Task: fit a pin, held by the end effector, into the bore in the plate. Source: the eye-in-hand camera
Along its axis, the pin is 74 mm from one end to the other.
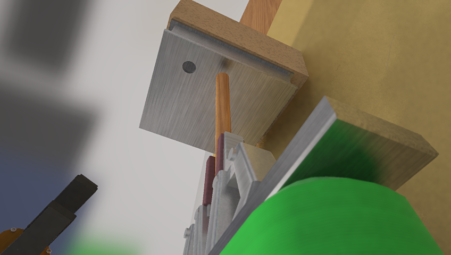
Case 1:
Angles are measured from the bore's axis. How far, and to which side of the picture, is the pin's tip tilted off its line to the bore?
8° to the left
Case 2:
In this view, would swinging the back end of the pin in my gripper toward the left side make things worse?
No
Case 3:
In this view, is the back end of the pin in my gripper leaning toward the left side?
No
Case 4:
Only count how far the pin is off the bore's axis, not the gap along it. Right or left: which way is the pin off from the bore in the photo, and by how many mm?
Right, 22.4 mm
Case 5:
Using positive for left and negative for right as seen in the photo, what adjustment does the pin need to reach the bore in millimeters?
+22.4 mm
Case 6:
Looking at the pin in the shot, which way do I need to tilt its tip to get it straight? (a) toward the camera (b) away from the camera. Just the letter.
b
